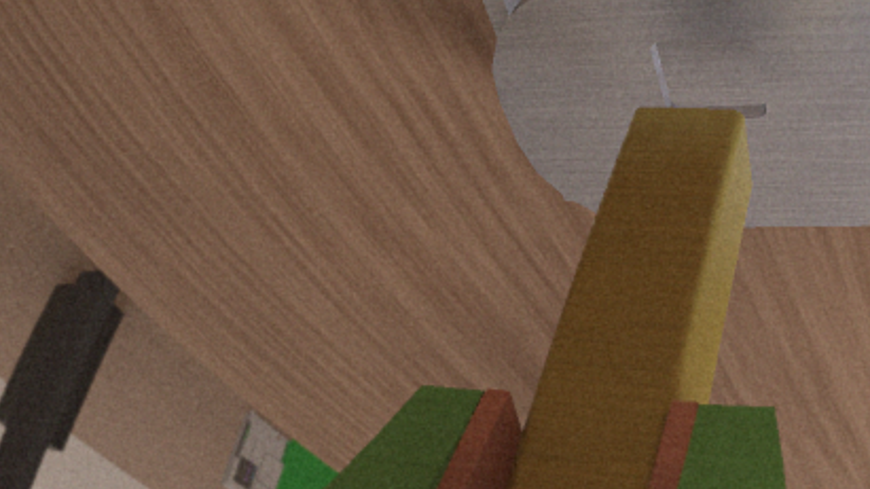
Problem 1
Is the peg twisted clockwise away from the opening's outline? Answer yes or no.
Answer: Yes

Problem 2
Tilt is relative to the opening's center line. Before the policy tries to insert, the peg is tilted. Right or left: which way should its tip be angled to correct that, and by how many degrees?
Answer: Left, 3 degrees

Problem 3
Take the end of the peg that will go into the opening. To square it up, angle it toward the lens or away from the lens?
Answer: Toward the lens

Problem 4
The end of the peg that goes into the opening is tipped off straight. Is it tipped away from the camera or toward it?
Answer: away

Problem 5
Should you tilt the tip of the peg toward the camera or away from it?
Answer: toward
